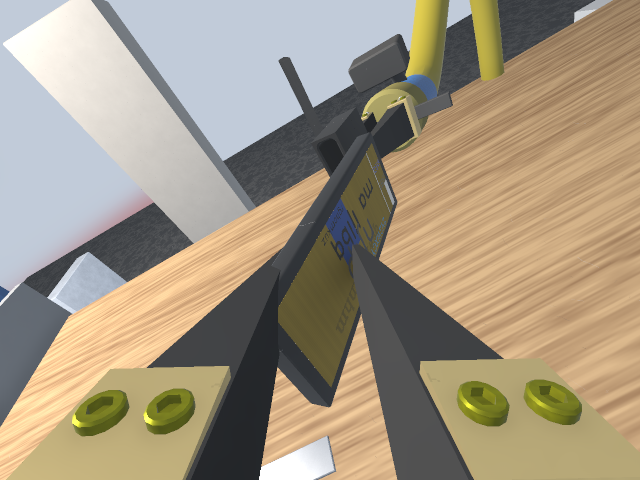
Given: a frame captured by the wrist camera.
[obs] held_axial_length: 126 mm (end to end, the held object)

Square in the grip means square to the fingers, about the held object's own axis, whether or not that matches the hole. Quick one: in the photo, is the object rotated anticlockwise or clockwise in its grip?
It's rotated anticlockwise in its grip.
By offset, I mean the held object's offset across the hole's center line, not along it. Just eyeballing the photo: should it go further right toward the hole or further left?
It should go further left.
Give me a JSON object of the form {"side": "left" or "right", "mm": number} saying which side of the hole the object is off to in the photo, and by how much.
{"side": "right", "mm": 17}
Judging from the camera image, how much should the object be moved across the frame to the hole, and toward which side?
17 mm toward the left
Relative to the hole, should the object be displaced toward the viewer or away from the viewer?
Away from the viewer
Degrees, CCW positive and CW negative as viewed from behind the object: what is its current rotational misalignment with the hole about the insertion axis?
-3°
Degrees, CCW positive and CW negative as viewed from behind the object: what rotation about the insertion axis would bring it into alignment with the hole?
3°
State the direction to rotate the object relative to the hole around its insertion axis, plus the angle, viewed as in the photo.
counterclockwise, 3°
